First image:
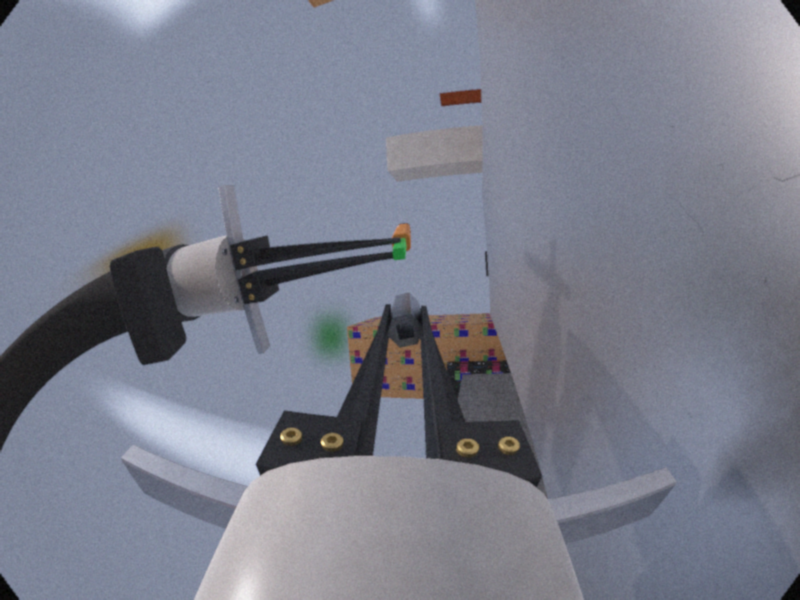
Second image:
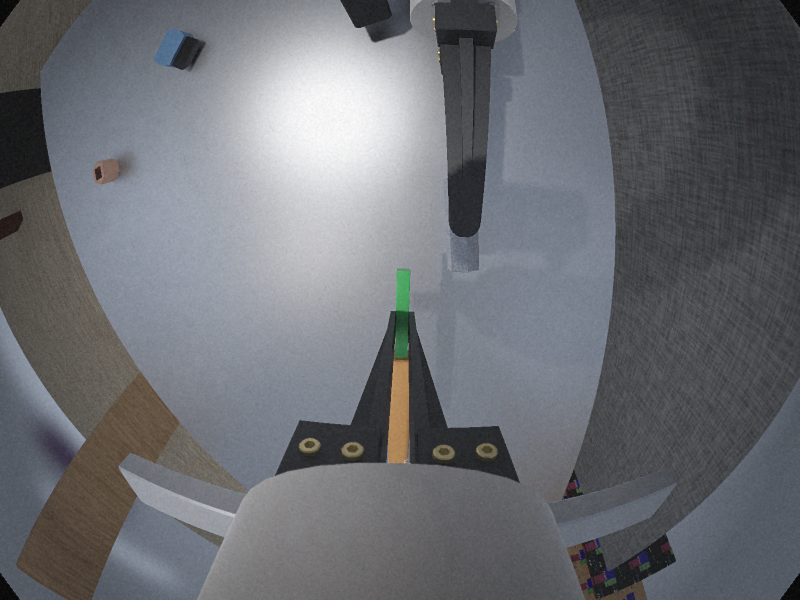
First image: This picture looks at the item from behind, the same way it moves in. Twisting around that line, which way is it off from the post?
Counterclockwise.
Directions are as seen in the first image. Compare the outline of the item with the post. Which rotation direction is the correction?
Clockwise
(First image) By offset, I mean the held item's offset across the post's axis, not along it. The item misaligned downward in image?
Yes
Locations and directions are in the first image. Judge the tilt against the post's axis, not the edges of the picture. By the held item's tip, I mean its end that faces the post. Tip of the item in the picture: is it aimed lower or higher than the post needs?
lower
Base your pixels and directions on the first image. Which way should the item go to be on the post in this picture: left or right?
left
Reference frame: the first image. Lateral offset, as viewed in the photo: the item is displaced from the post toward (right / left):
Right
